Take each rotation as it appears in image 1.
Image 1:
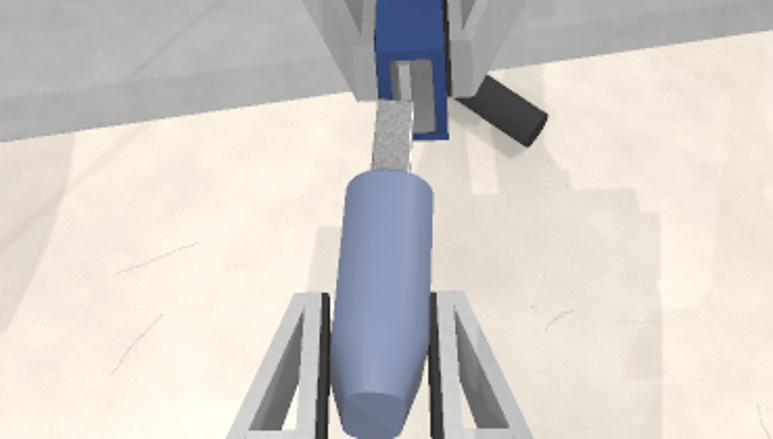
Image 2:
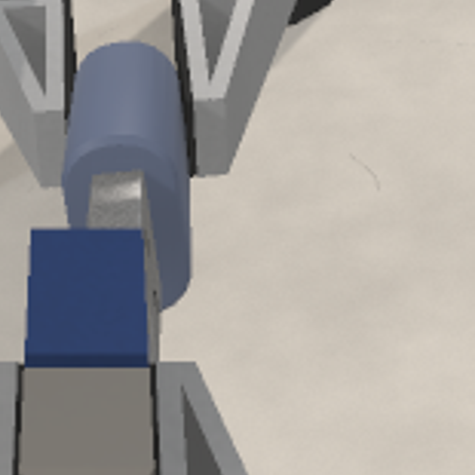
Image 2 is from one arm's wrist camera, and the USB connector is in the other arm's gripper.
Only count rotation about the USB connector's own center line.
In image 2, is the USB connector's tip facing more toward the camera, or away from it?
Toward
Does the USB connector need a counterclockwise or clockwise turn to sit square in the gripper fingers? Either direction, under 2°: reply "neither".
Counterclockwise
